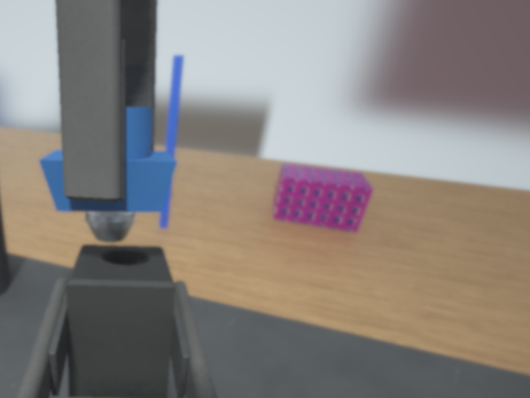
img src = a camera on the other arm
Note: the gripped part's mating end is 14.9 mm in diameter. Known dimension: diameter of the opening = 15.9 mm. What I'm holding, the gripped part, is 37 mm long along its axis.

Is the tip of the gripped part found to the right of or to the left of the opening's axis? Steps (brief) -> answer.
Tip at [110, 237], opening at [126, 256]
Gap along the axis ≈ 9.3 mm
Pushed straight in, it lands at [110, 265]
Its miss has a component of 15.7 px to the left
Scale that way ≈ 3.09 px/mm
Offset = 15.7 / 3.09 = 5.1 mm
So: Left
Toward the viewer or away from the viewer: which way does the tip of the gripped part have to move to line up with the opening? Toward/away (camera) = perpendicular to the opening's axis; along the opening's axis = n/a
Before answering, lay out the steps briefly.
Tip at [110, 237], opening at [126, 256]
Gap along the axis ≈ 9.3 mm
Pushed straight in, it lands at [110, 265]
Its miss has a component of 10.1 px toward the viewer
Scale that way ≈ 1.08 px/mm
Offset = 10.1 / 1.08 = 9.4 mm
So: Away
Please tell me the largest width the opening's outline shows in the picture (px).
47
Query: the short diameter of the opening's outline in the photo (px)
16
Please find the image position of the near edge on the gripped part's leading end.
[110, 242]
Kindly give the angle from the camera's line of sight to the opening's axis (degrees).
70
